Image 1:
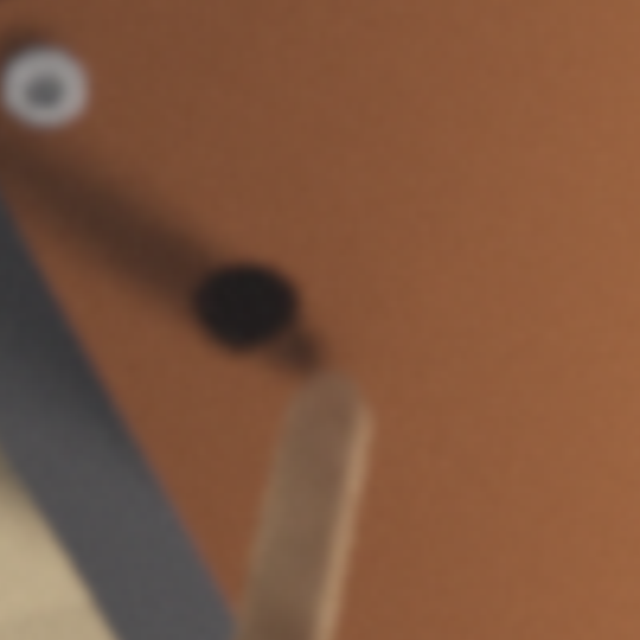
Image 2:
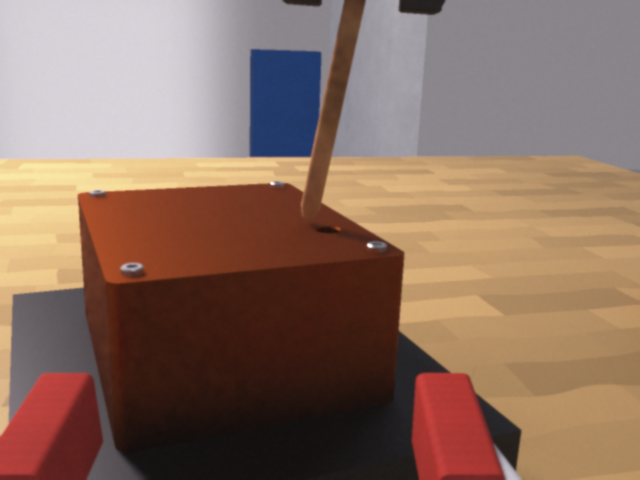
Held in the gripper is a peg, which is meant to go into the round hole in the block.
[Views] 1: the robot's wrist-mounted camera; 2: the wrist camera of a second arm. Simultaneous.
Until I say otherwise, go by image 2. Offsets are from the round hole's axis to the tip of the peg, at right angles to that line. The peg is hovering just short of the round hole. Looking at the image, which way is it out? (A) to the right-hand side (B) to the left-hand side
B
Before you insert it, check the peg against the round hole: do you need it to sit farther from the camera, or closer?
Closer
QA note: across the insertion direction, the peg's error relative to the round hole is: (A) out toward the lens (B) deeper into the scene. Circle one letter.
B
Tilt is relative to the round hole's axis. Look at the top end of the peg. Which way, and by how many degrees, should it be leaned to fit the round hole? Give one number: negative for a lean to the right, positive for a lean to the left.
+10°
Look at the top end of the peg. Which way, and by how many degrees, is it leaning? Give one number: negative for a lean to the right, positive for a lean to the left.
-10°
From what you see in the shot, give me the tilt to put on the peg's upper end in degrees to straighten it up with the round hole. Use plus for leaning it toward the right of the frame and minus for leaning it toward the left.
-10°
